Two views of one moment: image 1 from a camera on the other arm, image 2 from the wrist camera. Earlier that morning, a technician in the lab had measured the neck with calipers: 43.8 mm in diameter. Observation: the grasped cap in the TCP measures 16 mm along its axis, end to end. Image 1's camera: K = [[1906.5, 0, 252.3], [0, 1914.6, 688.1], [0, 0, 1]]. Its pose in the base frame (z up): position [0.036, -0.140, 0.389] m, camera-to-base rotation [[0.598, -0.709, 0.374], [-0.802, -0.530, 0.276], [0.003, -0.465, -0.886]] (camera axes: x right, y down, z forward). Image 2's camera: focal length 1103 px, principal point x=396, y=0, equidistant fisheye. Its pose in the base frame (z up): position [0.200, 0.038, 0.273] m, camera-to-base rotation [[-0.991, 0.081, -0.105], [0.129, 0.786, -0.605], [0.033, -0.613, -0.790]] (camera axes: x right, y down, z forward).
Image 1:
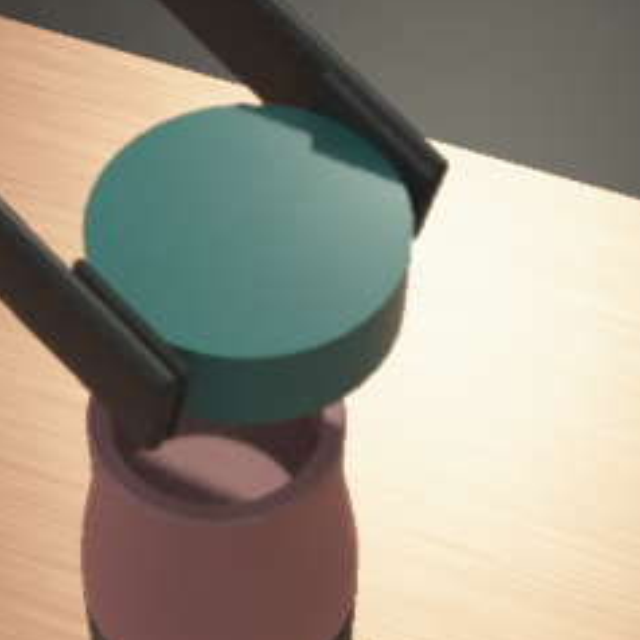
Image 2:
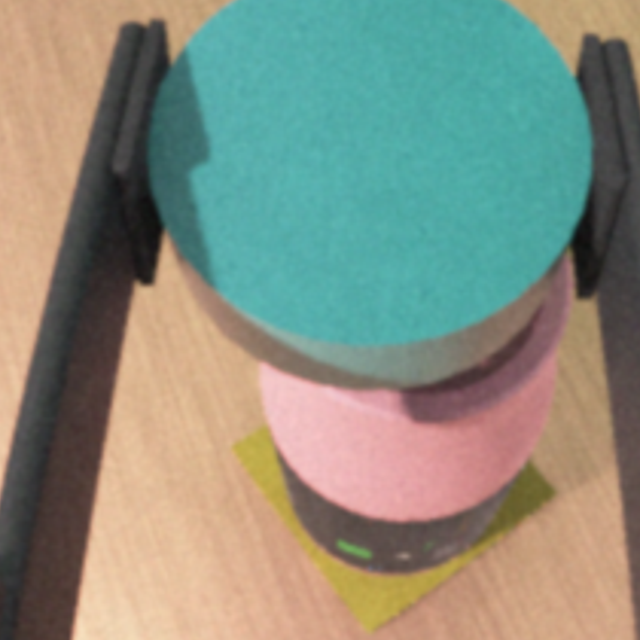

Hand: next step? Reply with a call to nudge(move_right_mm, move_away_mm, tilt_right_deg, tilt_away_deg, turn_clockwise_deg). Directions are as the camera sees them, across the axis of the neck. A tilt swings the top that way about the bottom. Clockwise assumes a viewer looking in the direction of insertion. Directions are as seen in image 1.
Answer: nudge(-5.3, -5.5, 0, -1, 0)
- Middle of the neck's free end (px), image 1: x=216, y=414
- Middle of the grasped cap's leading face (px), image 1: x=248, y=296
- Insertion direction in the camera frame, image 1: [0.00, 0.46, 0.89]
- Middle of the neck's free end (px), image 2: x=421, y=274
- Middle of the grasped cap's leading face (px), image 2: x=369, y=199
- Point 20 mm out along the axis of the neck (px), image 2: x=429, y=212
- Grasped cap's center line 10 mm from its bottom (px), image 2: x=369, y=160
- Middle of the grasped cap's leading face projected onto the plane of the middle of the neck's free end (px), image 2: x=367, y=274
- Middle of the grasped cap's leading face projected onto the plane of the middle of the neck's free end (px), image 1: x=247, y=386
